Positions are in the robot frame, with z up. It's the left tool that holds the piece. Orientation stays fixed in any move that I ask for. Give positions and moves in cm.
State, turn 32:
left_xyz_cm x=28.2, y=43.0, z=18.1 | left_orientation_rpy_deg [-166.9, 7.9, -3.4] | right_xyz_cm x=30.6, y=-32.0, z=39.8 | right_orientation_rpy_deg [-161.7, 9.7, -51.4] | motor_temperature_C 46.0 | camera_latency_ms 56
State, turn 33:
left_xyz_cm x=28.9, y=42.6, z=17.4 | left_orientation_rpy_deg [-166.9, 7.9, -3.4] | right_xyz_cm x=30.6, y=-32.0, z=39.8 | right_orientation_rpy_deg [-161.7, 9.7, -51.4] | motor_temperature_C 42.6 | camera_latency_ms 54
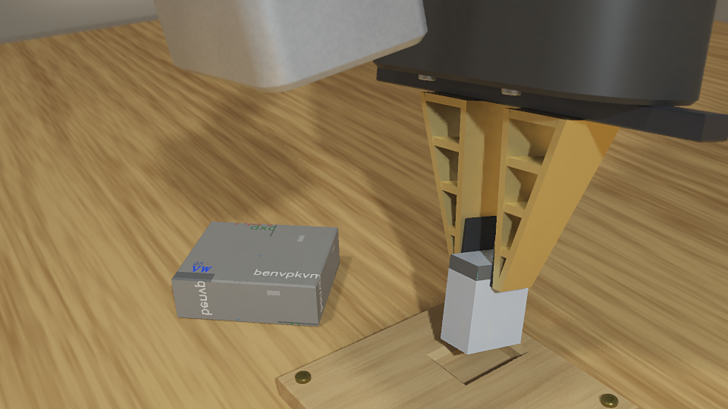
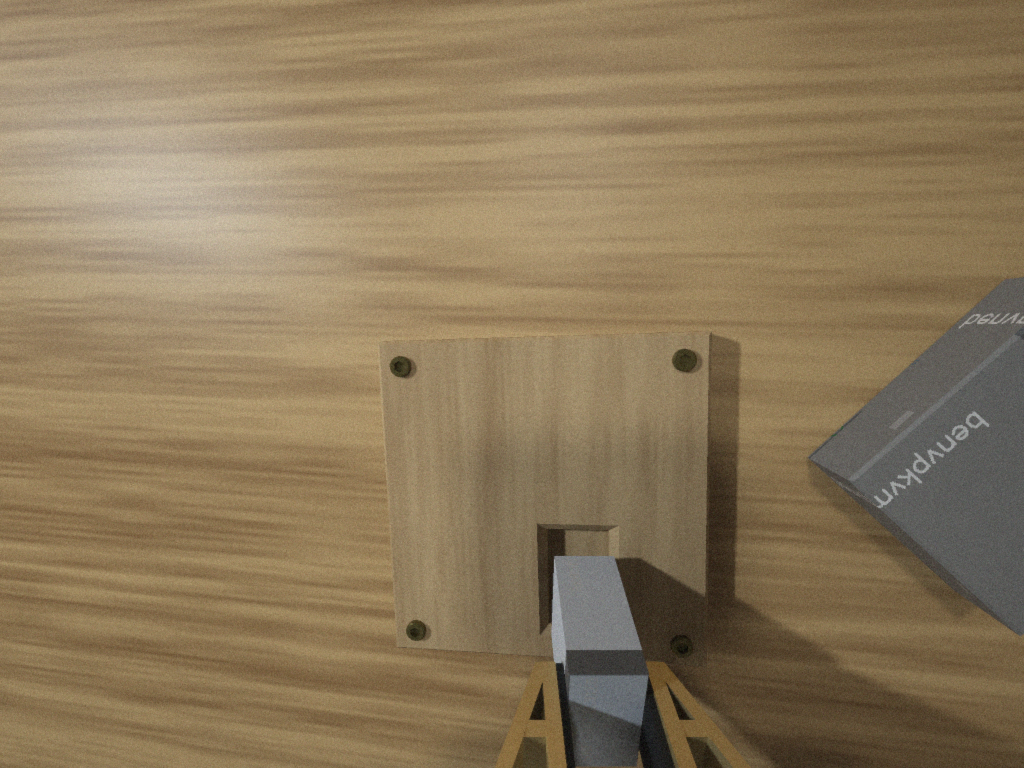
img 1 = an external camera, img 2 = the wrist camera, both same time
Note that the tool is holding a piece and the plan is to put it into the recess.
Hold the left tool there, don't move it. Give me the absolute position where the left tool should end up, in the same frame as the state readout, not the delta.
x=28.9, y=42.6, z=17.4
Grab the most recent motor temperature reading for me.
42.6 C
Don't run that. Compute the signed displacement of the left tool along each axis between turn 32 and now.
x=0.7, y=-0.4, z=-0.7
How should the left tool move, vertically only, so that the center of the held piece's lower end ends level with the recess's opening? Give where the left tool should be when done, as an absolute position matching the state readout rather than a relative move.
x=28.9, y=42.6, z=17.1
